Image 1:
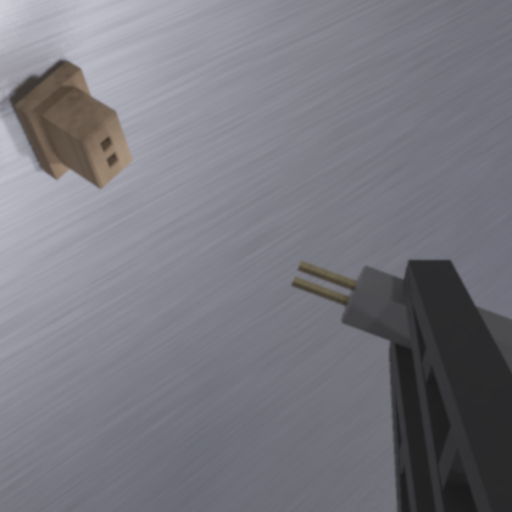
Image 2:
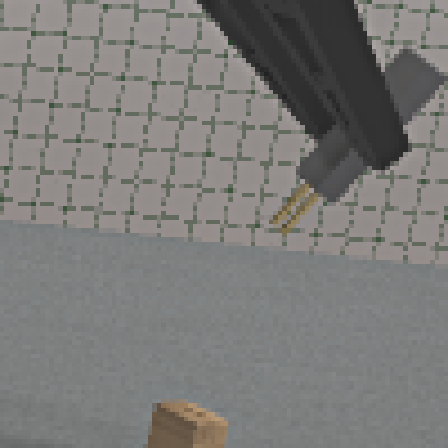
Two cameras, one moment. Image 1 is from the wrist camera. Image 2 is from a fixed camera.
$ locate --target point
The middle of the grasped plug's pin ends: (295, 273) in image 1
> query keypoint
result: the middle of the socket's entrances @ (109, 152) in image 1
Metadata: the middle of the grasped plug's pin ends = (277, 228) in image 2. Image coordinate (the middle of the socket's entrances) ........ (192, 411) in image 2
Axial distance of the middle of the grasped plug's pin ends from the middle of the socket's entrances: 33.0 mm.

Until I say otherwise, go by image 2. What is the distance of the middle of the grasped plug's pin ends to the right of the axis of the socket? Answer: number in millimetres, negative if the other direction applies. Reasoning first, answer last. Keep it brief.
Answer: Tip at (277, 228), socket at (192, 411)
Gap along the axis ≈ 33.0 mm
Pushed straight in, it lands at (234, 424)
Its miss has a component of 43.8 px to the right
Scale that way ≈ 6.26 px/mm
Offset = 43.8 / 6.26 = 7.0 mm
Answer: 7.0
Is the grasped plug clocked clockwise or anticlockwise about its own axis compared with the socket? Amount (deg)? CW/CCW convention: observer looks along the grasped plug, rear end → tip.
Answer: 14 degrees clockwise
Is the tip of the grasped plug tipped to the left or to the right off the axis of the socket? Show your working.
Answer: Tip at (277, 228)
30 mm back along its center line: (409, 80)
If it were straight, that would be at (317, 40)
The difference has a component of 98.8 px to the right
At about 6.72 px/mm, that's 98.8 / 6.72 = 14.7 mm
Its rear end leans asin(14.7 / 30) = 29° that way, so its tip points to the left
Answer: left
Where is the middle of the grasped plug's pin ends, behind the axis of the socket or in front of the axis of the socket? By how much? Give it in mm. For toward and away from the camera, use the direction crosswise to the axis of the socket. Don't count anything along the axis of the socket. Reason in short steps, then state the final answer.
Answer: Image 2: tip at (277, 228), socket at (192, 411)
Image 1: tip at (295, 273), socket at (109, 152)
Let g be the gap along the axis, d the offset away from image 2's camera, and s the offset to the right in image 2
s ≈ 7.0 mm
In image 2 it looks 31.3 mm out along the axis: 0.97 g + 0.25 d = 31.3
In image 1 it looks 0.3 mm across the axis (down is positive): -0.94 d - 0.33 s = 0.3
Solving: g = 33.0 mm, d = -2.8 mm
Answer: 2.8 mm in front
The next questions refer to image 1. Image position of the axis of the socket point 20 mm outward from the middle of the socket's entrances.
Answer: (206, 213)
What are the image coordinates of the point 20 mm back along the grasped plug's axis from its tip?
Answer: (430, 322)
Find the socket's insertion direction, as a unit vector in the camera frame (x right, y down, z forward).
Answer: [-0.72, -0.52, 0.46]
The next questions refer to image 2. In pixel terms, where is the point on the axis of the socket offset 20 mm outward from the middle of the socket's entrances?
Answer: (217, 295)
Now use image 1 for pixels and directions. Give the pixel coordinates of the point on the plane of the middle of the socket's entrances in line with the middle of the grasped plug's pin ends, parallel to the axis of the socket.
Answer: (134, 170)
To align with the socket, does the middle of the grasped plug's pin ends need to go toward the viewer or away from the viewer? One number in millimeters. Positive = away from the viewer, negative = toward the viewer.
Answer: -7.5
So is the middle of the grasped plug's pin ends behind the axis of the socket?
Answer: yes
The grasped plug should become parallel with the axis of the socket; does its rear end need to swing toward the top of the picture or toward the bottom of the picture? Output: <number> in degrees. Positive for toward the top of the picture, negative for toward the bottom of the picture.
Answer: -12
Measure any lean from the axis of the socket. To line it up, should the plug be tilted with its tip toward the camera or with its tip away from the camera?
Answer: Tilt it 27° with its tip away from the camera.
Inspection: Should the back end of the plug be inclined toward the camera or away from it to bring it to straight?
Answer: The back end should be inclined 27° toward the camera.
